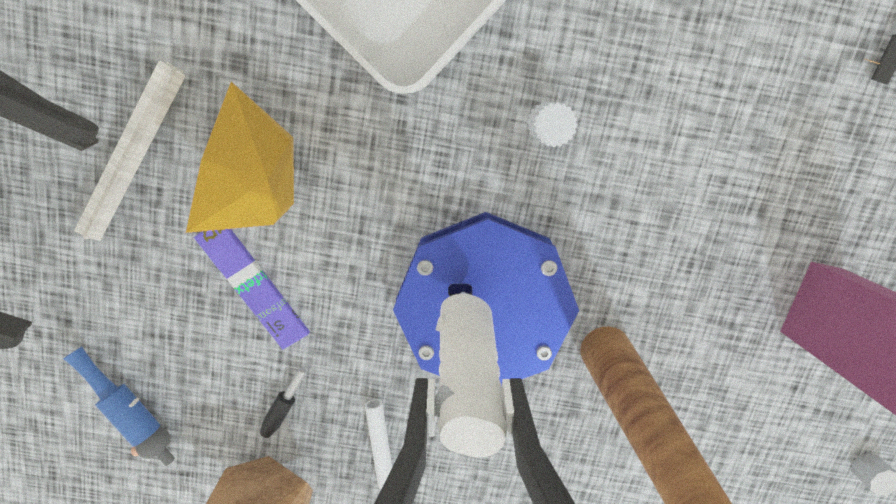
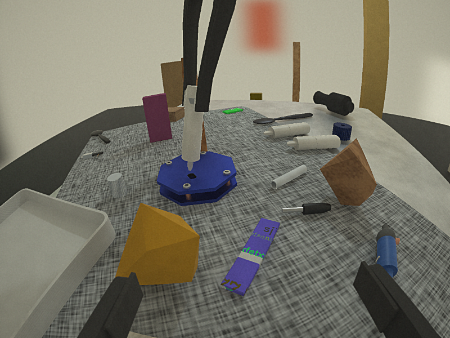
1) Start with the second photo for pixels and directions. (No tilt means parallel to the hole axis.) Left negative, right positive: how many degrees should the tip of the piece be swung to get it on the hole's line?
11°

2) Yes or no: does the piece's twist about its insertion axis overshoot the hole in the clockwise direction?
Yes

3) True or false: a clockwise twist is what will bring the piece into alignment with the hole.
False

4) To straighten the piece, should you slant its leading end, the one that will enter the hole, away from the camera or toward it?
away

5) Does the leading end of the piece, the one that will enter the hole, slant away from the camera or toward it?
toward

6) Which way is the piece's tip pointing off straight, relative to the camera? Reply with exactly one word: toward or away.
toward

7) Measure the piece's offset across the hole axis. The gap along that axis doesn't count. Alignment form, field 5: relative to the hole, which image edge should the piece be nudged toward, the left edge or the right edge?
Right edge

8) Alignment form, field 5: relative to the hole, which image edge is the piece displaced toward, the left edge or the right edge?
Left edge

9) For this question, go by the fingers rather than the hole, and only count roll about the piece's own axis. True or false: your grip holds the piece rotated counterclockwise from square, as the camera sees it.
False

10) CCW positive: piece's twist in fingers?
-22°

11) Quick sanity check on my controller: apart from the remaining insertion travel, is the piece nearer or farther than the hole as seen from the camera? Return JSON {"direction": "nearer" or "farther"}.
{"direction": "farther"}

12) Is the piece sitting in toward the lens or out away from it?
out

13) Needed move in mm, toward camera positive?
2.0 mm
